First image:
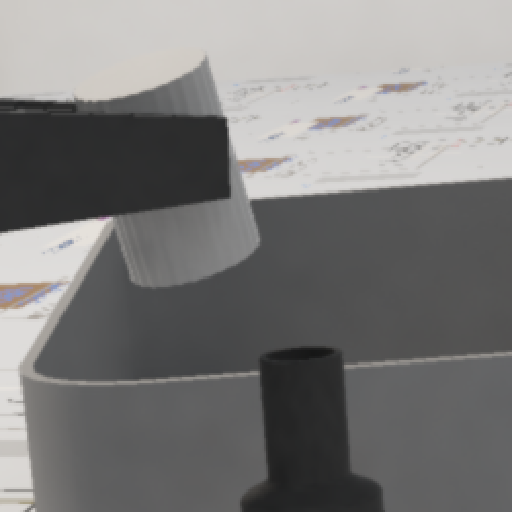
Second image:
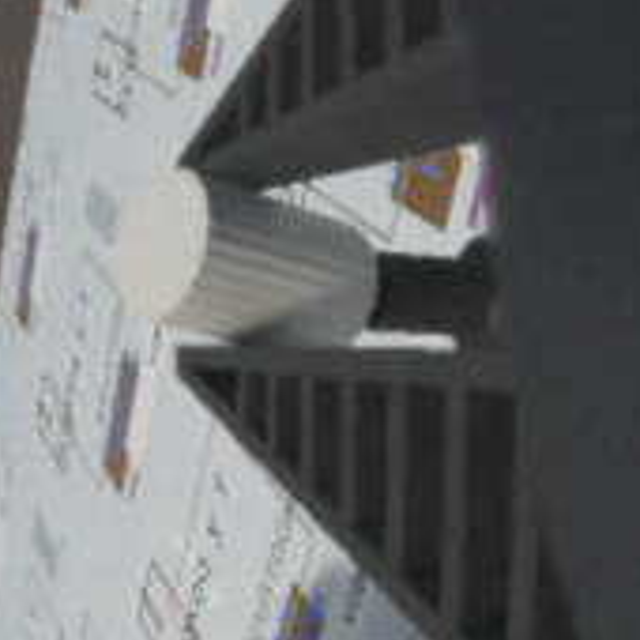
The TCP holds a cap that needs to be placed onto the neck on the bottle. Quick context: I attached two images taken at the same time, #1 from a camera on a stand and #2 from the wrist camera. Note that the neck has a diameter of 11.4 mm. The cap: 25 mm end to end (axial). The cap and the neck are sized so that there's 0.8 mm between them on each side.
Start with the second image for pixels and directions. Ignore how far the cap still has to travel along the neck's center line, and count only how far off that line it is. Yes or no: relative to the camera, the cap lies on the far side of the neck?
No
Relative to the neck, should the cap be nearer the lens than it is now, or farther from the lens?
Farther
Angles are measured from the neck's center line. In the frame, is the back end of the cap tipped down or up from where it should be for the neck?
up
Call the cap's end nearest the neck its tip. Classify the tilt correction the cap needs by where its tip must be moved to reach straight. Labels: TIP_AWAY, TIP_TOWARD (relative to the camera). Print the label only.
TIP_TOWARD
